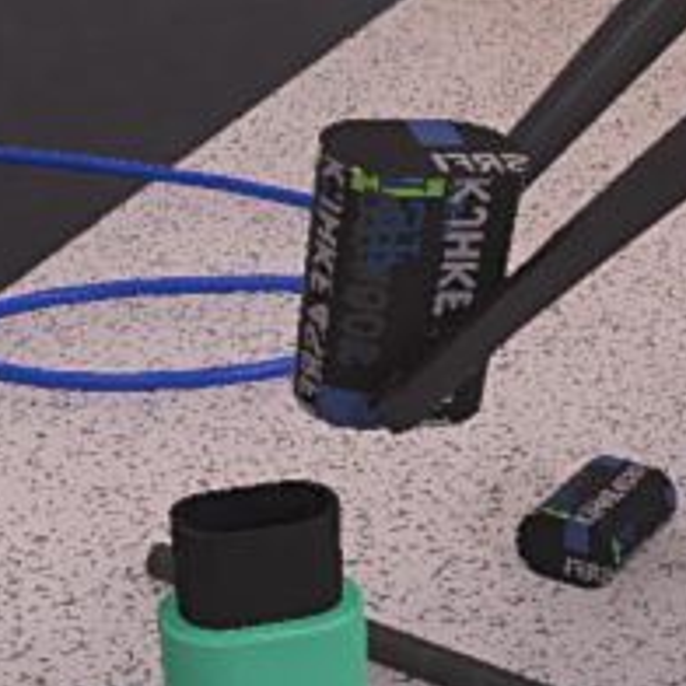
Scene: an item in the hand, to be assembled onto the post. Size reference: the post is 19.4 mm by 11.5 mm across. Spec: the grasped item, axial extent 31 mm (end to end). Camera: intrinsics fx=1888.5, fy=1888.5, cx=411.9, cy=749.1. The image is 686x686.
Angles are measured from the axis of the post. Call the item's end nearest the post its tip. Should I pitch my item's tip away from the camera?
No.
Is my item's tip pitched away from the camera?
Yes.
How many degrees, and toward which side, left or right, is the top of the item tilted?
7.9 degrees, right
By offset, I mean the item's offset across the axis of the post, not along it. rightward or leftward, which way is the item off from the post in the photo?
rightward
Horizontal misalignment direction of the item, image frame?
right
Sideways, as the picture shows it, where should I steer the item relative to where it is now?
Further left
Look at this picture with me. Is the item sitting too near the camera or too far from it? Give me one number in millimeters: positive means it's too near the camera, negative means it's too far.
-20 mm
